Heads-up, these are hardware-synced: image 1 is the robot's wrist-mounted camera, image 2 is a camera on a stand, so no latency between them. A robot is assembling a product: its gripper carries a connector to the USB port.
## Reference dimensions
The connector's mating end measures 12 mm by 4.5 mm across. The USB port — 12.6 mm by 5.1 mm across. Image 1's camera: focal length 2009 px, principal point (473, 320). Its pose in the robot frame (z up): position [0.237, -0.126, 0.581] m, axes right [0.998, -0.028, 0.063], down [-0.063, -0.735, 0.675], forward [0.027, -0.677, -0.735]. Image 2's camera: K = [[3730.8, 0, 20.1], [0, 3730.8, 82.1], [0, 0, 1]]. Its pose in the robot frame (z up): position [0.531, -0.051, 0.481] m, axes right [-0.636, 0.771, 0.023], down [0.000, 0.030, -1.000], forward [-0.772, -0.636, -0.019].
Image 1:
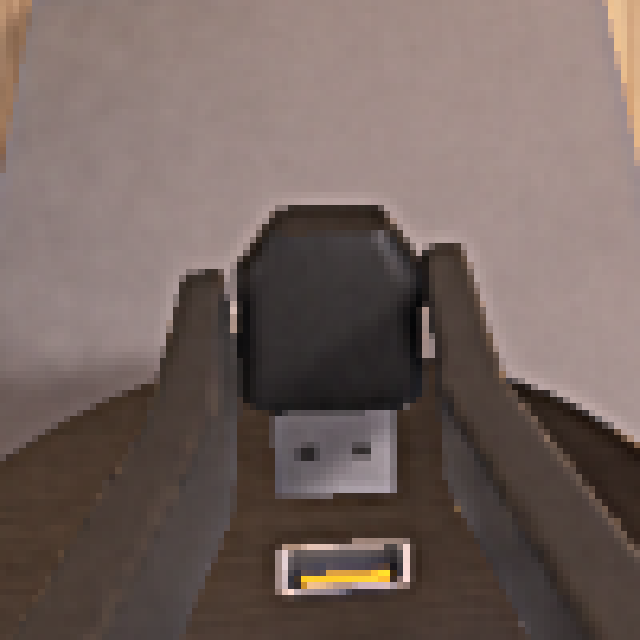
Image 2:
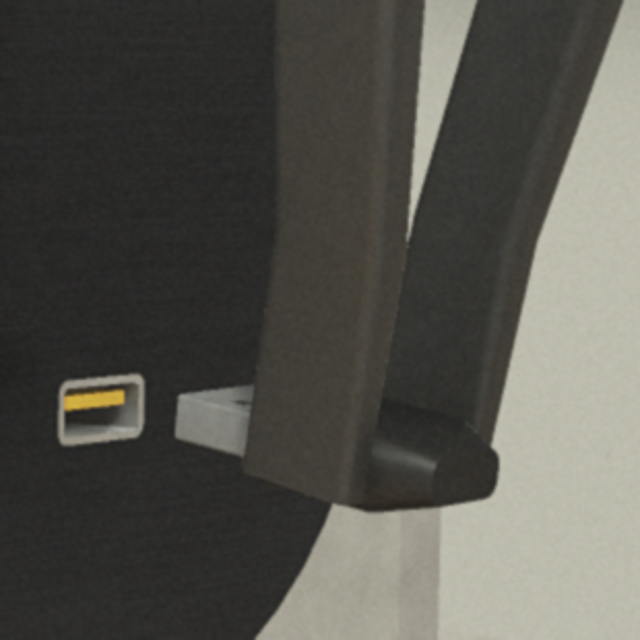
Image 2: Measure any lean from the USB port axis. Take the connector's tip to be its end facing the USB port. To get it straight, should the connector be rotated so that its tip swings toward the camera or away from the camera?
Toward the camera

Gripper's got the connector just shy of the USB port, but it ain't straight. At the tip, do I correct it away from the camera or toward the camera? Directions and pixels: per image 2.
Toward
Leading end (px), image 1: (334, 481)
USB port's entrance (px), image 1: (343, 566)
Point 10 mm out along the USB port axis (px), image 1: (336, 503)
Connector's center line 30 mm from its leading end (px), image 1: (329, 234)
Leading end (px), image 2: (213, 411)
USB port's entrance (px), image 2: (101, 409)
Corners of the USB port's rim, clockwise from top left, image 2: (64, 388), (139, 381), (138, 429), (62, 438)
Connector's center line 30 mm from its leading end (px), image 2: (451, 474)
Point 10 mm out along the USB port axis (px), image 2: (178, 417)
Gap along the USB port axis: 15 mm
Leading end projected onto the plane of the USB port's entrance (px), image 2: (100, 399)
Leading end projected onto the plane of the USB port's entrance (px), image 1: (345, 574)

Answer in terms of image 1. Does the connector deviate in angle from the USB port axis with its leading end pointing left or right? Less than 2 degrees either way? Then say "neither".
Left

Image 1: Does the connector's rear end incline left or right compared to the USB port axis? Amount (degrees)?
Right, 3.8 degrees
